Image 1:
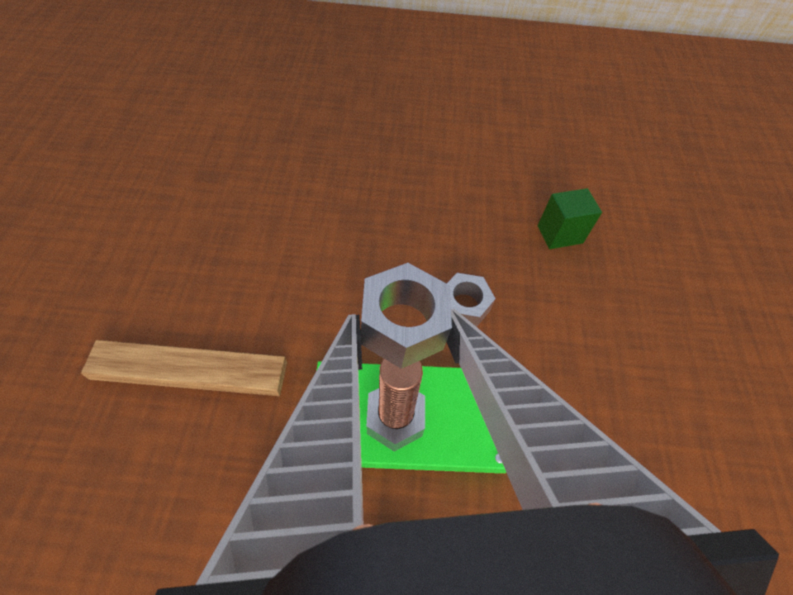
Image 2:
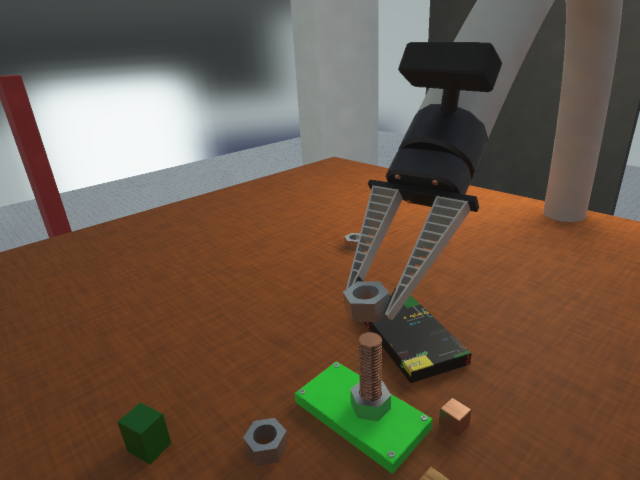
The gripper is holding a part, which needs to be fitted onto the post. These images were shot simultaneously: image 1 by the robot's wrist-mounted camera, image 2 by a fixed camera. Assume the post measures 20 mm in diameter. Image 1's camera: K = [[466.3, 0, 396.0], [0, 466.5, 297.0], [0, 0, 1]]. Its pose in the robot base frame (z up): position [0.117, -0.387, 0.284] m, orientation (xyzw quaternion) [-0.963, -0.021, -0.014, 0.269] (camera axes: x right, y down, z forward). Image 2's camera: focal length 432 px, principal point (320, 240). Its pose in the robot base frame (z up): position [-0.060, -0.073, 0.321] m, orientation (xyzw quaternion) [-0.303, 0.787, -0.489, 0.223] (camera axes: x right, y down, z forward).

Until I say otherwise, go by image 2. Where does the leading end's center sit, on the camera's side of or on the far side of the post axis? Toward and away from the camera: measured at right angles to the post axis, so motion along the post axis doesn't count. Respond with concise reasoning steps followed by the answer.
Image 2: leading end at (367, 310), post at (370, 339)
Image 1: leading end at (402, 326), post at (401, 369)
Let g be the gap along the axis, d the offset away from image 2's camera, and s the offset to the right in image 2
s ≈ -1.9 mm
In image 2 it looks 22.6 mm out along the axis: 0.79 g + 0.62 d = 22.6
In image 1 it looks 16.5 mm out along the axis: 0.39 g - 0.67 d - 0.63 s = 16.5
Solving: g = 31.9 mm, d = -4.2 mm
Final answer: camera's side
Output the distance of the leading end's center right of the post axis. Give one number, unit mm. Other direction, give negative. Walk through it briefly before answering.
Leading end at (367, 310), post at (370, 339)
Gap along the axis ≈ 32.1 mm
Pushed straight on, it lands at (367, 342)
Its miss has a component of 2.3 px left
Scale that way ≈ 1.2 px/mm
Offset = 2.3 / 1.2 = 1.9 mm
Final answer: -1.9
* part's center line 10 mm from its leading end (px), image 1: (405, 312)
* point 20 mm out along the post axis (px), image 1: (403, 350)
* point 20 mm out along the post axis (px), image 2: (370, 319)
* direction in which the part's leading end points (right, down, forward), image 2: [0.13, 0.90, 0.42]
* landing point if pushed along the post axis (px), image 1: (398, 359)
